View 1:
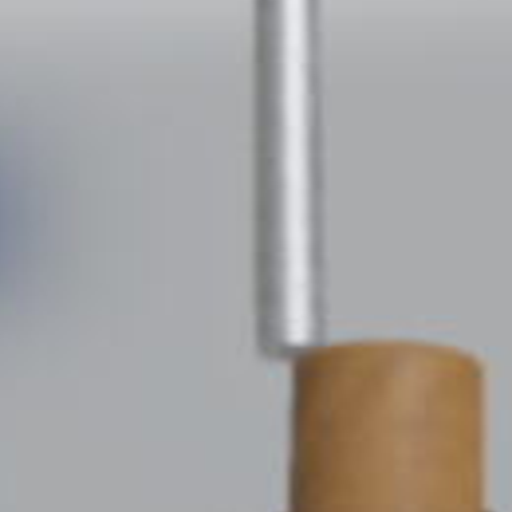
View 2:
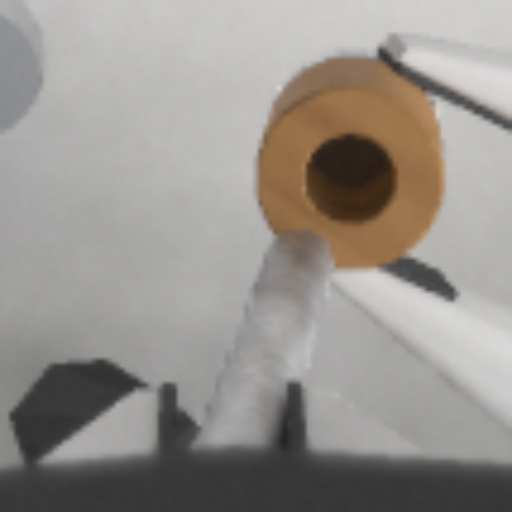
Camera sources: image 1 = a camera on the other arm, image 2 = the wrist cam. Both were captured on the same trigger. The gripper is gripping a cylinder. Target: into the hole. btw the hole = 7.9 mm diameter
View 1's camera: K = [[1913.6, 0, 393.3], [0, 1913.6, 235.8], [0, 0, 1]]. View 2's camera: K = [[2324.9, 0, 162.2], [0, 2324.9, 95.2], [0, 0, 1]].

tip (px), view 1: [290, 353]
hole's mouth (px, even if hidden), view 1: [388, 364]
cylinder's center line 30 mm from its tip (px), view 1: [286, 39]
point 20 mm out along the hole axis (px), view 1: [391, 148]
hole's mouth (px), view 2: [349, 179]
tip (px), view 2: [299, 262]
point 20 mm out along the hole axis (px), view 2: [344, 230]
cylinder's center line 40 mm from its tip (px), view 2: [252, 409]
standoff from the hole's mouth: 0.8 mm
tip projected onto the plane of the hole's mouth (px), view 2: [299, 260]
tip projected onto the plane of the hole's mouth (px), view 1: [290, 362]
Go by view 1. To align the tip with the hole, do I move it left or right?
right
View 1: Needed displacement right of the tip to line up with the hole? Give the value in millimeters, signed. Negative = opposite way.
8.5
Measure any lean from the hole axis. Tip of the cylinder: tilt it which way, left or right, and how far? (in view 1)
3° to the left
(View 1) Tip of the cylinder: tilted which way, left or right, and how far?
3° to the right
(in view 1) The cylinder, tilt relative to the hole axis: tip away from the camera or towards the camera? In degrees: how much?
towards, 1 degree
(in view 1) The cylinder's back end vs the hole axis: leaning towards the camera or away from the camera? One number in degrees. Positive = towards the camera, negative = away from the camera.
-1
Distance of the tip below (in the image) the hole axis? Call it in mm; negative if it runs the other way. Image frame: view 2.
7.3
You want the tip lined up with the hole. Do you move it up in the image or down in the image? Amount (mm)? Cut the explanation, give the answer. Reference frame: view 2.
up, 7.3 mm
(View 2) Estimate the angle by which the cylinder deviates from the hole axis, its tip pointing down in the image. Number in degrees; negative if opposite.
-2
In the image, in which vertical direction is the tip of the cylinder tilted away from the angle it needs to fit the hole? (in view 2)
Up
